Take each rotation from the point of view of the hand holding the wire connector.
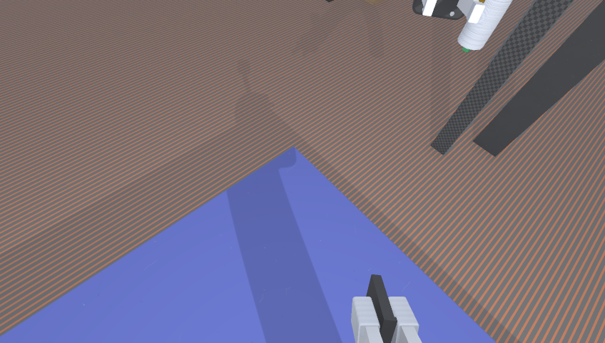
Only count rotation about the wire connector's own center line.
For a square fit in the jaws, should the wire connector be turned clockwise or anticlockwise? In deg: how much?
Anticlockwise, 6 degrees
